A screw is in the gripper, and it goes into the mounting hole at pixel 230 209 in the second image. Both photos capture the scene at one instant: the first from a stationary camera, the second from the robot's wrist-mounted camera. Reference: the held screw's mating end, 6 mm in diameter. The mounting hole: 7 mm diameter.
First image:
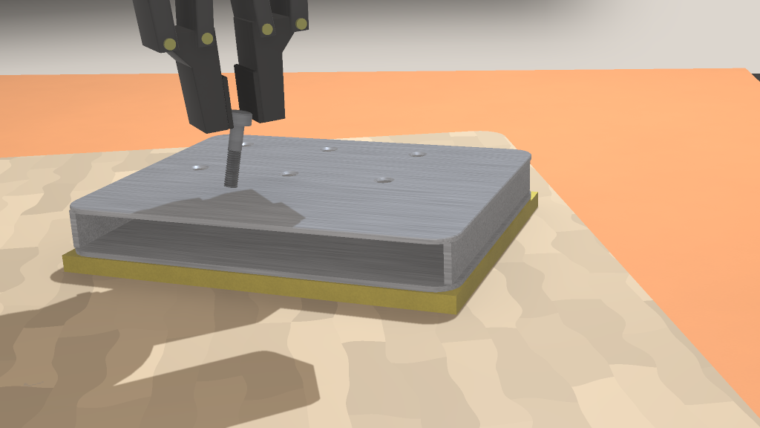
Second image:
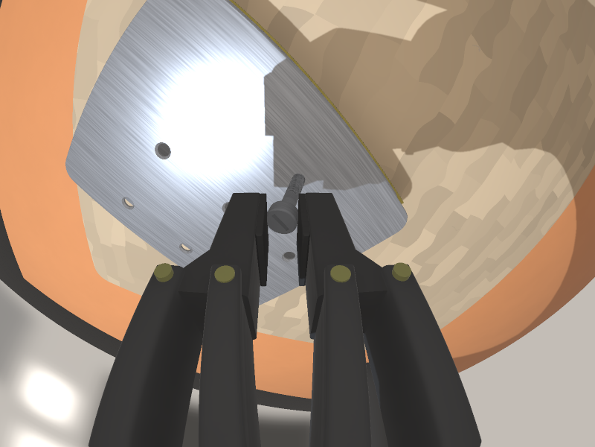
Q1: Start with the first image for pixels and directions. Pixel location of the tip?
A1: (230, 186)
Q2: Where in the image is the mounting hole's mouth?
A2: (288, 173)
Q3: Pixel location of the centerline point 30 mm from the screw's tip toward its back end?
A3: (238, 116)
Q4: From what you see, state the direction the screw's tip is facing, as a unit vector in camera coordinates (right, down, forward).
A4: [-0.14, 0.97, 0.21]
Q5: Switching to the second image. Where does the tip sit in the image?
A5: (298, 179)
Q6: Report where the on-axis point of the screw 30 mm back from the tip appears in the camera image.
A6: (282, 219)
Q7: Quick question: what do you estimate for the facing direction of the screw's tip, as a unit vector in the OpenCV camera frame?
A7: [0.23, -0.60, 0.77]
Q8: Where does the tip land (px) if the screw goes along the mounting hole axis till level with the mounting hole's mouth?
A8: (298, 174)
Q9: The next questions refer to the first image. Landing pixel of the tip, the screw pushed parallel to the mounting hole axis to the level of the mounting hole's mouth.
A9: (231, 197)
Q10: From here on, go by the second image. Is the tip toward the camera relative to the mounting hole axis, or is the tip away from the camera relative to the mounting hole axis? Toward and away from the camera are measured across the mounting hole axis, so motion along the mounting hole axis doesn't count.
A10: toward
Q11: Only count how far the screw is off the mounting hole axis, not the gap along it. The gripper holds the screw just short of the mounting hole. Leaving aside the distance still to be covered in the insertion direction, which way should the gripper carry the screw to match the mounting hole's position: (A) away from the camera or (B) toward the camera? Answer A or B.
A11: A
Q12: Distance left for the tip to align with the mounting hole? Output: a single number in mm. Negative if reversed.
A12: +29
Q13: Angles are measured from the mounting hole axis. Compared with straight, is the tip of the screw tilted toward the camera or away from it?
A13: The tip is tilted 3.0° toward the camera.
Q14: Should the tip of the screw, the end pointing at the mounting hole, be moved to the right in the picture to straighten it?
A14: No
